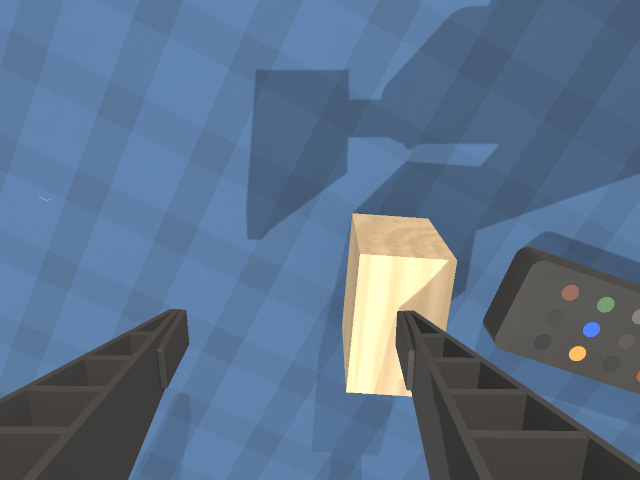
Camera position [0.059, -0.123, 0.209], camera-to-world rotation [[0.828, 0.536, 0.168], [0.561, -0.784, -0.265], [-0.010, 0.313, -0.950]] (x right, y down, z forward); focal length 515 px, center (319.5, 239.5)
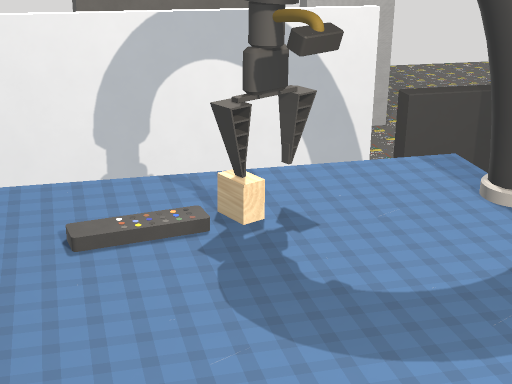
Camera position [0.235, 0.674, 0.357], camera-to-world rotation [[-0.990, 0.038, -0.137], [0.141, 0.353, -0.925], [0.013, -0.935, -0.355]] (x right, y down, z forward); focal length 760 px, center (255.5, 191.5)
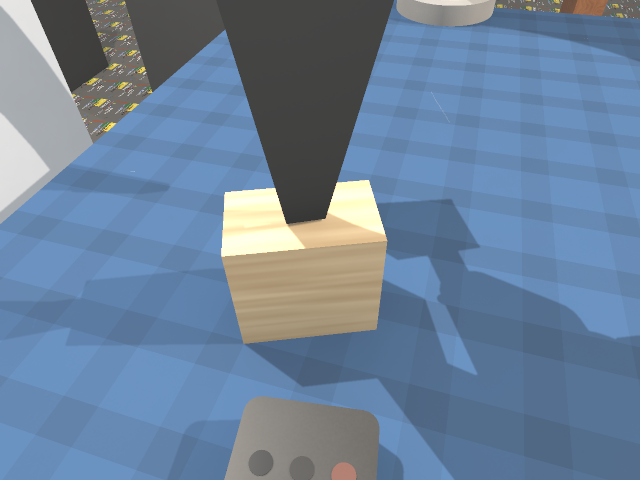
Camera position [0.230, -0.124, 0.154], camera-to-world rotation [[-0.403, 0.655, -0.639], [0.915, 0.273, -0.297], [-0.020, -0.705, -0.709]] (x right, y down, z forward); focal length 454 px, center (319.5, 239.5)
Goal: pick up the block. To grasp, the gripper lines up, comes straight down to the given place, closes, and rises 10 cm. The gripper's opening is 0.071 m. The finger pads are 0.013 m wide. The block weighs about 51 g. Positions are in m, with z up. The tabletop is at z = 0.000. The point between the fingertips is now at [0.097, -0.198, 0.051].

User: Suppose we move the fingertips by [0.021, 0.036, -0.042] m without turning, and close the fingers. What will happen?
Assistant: It's held firmly, and lifts cleanly.
